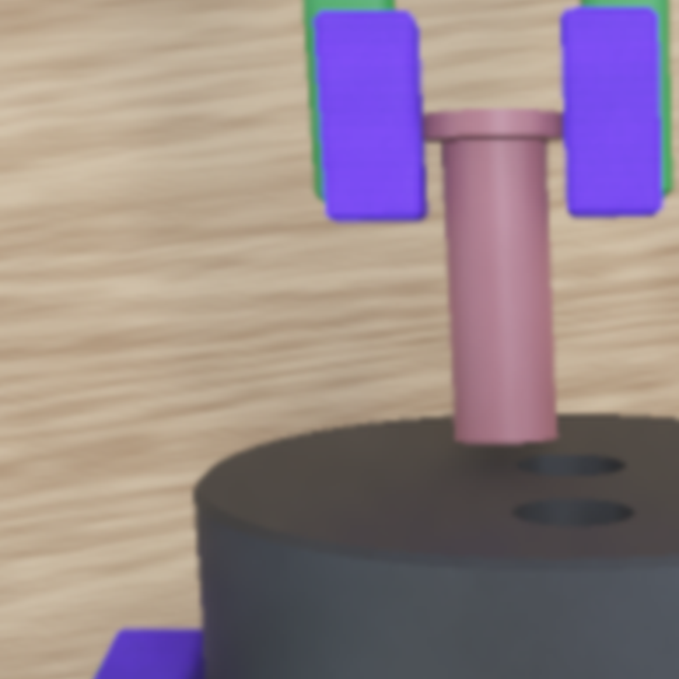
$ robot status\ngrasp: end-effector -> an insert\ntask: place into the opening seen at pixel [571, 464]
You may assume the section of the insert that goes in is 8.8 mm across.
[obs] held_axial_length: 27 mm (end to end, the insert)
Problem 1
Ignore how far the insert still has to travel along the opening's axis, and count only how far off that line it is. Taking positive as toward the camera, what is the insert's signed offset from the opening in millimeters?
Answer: -5 mm
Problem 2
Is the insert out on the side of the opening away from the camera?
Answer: Yes
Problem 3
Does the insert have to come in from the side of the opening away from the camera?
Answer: Yes
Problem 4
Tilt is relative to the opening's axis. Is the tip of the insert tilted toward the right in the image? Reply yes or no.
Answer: yes
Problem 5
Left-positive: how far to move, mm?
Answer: -6 mm
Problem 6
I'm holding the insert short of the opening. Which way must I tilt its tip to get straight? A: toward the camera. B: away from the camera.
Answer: B
